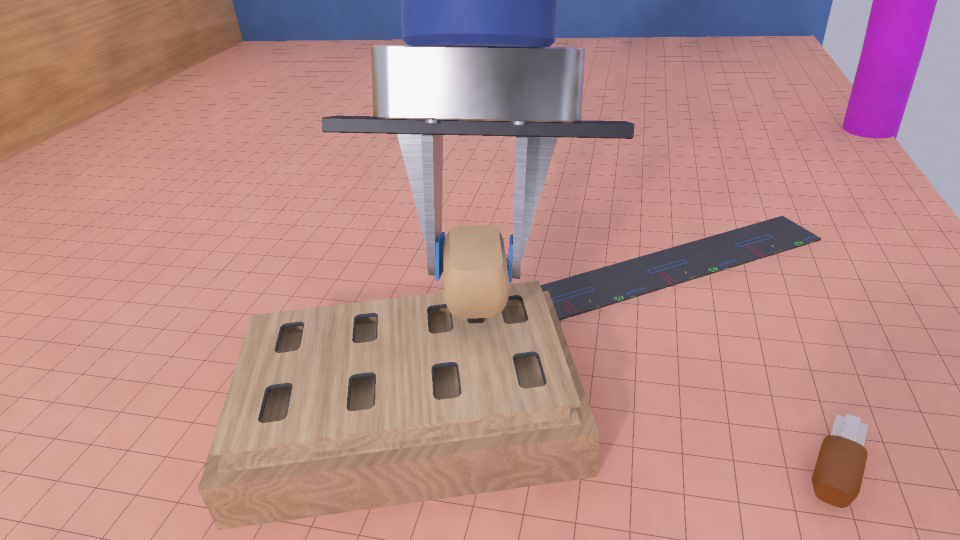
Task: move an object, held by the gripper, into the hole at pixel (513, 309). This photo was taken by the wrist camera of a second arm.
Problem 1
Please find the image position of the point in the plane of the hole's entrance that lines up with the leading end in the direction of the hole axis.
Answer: [475, 312]
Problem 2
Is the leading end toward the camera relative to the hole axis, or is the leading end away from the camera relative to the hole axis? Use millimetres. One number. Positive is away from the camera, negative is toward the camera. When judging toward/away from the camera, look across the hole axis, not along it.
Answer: -0.7
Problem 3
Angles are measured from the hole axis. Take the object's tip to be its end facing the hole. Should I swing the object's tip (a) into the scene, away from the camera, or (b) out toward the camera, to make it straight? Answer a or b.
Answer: b
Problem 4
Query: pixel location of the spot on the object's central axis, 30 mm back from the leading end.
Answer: [475, 263]
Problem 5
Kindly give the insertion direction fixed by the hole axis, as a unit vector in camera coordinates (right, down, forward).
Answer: [0.07, 0.83, 0.56]
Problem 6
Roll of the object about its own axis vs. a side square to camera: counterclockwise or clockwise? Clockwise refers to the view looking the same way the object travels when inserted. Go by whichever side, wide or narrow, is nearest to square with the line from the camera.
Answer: counterclockwise
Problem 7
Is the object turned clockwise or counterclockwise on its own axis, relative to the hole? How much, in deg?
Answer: clockwise, 2.9°
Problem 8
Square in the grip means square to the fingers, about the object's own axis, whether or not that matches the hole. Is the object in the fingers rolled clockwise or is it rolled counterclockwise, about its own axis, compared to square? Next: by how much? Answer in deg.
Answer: counterclockwise, 8.0°
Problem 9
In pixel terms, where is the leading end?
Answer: [474, 309]
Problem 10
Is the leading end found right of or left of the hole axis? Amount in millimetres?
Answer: left, 17.7 mm
